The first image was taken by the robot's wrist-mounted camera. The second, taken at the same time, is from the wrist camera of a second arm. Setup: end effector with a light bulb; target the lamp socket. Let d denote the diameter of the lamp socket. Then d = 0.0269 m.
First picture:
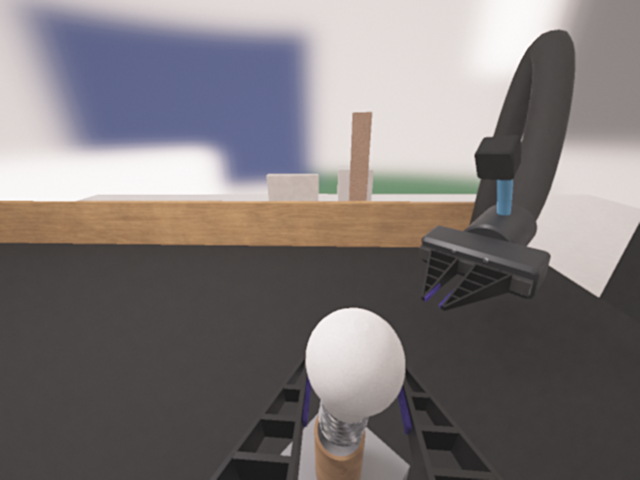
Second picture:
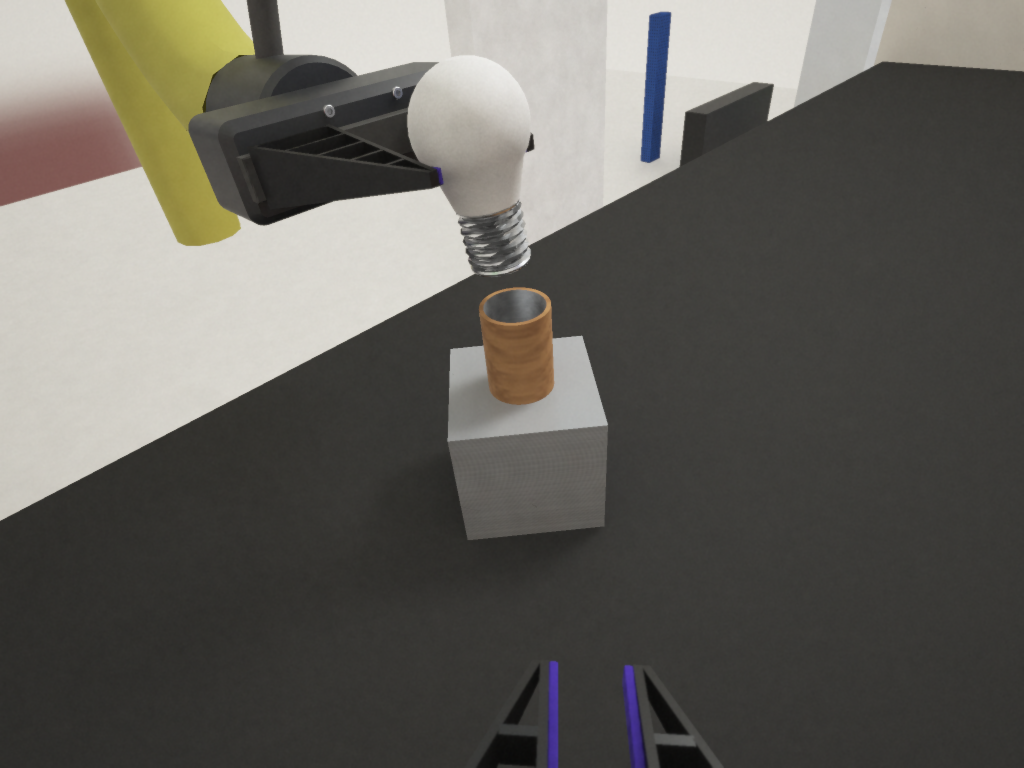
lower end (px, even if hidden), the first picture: (341, 420)
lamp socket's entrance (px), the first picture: (339, 429)
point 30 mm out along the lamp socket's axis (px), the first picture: (340, 396)
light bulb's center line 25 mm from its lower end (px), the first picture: (346, 394)
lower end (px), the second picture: (500, 262)
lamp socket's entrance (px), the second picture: (514, 305)
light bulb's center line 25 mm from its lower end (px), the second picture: (487, 204)
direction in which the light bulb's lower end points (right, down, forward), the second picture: [0.19, 0.77, 0.61]
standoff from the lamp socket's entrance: 18.5 mm
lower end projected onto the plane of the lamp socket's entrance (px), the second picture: (504, 301)
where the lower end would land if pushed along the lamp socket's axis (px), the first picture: (340, 440)
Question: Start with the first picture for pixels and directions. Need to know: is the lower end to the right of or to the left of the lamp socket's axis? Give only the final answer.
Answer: right
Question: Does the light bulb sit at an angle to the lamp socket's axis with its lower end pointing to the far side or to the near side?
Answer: far side
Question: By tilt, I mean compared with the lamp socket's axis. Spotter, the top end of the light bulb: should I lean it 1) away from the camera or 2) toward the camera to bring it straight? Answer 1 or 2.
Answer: 1
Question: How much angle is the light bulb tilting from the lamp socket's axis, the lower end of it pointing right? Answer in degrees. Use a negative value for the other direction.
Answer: -5
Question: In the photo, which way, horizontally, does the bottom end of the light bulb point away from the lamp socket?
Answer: Left
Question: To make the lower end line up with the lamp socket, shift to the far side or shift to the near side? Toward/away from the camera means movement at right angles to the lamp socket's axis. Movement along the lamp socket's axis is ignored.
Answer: far side
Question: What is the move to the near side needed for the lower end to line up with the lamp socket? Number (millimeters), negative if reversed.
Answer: -5.5
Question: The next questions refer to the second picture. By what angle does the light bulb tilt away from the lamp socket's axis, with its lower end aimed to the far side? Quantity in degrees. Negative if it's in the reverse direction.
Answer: -1
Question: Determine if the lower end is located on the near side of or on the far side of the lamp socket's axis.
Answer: far side
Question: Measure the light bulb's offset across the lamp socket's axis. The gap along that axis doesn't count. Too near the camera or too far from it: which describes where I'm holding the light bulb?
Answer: Too far from it.
